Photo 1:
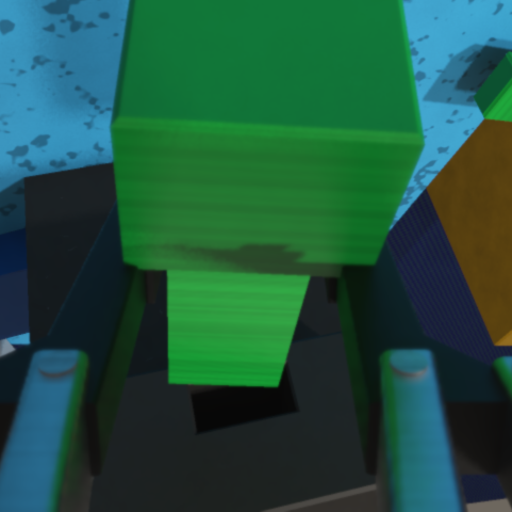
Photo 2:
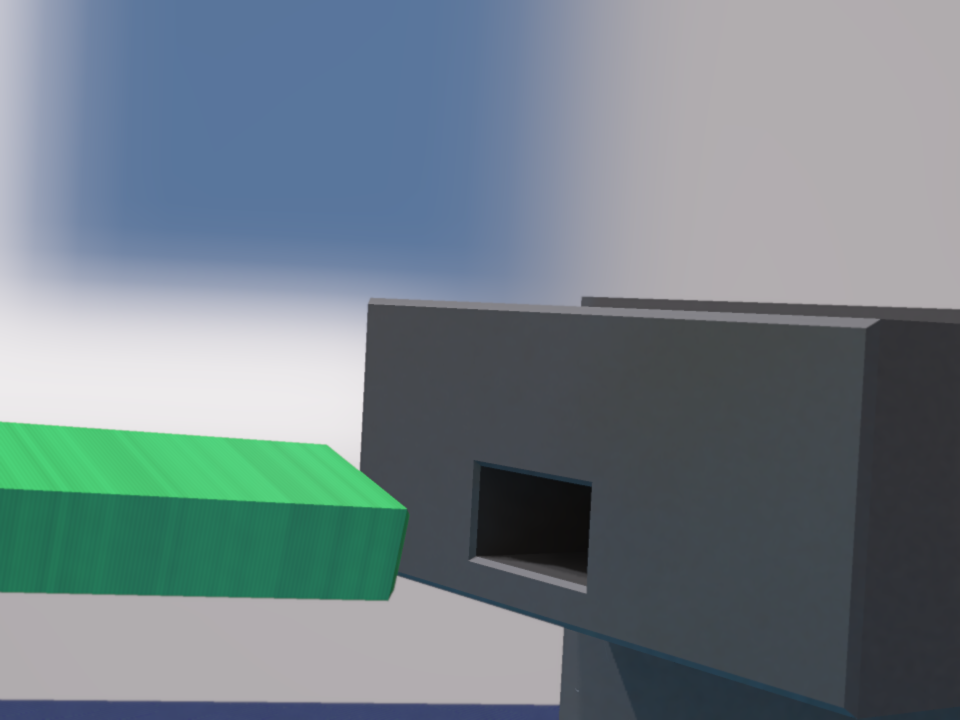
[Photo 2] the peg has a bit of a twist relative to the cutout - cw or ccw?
cw
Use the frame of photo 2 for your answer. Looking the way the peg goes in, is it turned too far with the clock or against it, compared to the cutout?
With it
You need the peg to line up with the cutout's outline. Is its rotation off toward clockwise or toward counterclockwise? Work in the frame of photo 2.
It's off toward clockwise.
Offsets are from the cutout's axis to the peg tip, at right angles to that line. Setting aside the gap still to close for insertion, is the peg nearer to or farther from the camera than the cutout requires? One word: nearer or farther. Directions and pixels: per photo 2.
nearer
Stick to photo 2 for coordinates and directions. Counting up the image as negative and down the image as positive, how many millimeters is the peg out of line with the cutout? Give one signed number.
-1.2 mm
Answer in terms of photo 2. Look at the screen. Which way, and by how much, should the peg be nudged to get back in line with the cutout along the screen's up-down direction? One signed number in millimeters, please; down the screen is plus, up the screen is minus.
+1.2 mm
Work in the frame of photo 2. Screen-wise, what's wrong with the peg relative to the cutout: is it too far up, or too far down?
It's too far up on the screen.
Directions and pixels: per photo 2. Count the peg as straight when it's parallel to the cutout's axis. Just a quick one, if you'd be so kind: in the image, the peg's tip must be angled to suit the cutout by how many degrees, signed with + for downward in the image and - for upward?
-4°
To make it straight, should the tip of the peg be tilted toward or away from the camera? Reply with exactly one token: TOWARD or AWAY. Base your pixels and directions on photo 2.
AWAY
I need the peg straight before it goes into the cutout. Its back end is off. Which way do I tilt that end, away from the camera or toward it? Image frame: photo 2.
Toward the camera.
